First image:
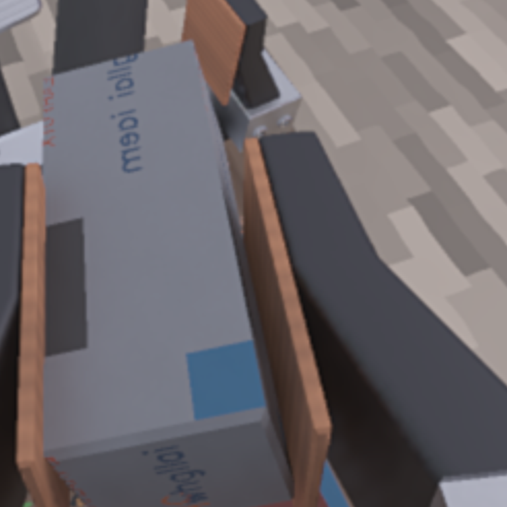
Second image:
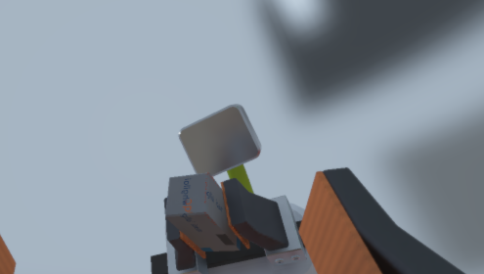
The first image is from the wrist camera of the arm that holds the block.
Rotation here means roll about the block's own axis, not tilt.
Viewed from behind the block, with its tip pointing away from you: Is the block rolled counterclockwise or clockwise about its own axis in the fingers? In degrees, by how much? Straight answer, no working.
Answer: Counterclockwise, 11°
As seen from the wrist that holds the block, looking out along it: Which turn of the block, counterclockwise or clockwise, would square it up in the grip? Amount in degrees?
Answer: Clockwise, 11°
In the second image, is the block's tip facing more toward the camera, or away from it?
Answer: Toward
